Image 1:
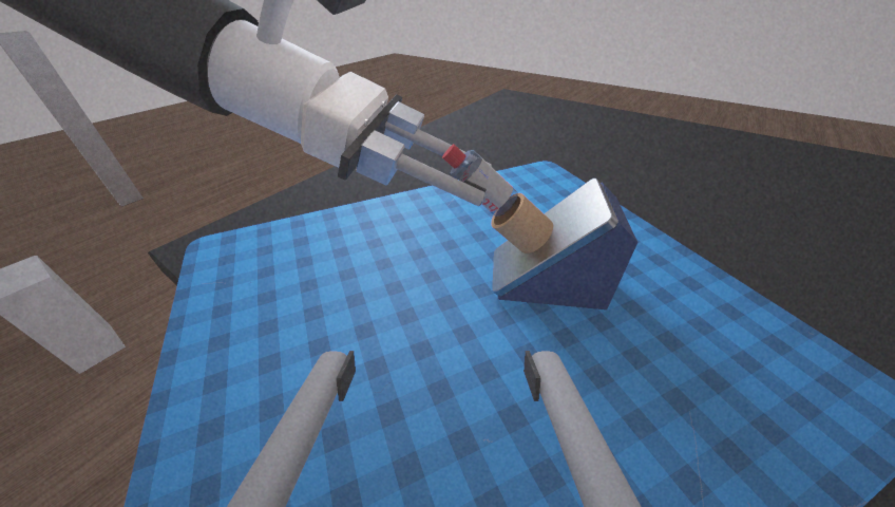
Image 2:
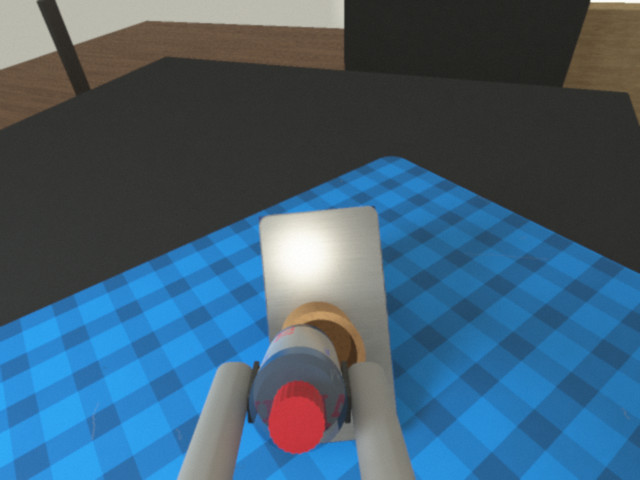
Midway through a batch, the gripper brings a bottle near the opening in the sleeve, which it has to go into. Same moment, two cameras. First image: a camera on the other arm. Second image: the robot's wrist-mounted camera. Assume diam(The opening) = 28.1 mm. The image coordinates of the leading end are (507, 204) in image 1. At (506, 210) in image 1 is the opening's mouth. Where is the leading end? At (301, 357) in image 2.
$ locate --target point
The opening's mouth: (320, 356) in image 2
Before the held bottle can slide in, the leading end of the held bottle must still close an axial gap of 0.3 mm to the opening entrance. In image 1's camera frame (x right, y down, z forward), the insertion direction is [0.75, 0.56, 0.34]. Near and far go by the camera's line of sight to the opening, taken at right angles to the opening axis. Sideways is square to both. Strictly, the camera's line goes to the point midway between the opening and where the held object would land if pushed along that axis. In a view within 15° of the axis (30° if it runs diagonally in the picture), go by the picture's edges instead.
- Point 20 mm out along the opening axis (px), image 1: (488, 194)
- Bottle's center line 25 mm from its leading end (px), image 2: (300, 376)
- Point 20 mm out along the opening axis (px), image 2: (323, 371)
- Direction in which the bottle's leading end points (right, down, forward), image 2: [0.00, 0.04, 1.00]
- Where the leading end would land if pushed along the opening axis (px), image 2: (301, 357)
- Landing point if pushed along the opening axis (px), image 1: (507, 205)

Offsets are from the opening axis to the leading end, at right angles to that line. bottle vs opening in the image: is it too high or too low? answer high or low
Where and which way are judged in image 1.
high

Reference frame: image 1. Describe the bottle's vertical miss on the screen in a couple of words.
Too far up

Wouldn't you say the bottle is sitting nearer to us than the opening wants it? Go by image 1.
No

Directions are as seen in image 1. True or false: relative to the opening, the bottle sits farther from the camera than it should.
True

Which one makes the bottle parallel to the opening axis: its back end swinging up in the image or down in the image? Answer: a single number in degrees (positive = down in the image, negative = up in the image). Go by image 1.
1

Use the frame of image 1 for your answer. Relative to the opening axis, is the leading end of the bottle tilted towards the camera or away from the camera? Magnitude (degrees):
1° towards

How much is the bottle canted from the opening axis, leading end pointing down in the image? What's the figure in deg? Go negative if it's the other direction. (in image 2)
0

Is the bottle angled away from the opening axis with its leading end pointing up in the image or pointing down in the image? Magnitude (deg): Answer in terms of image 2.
0°
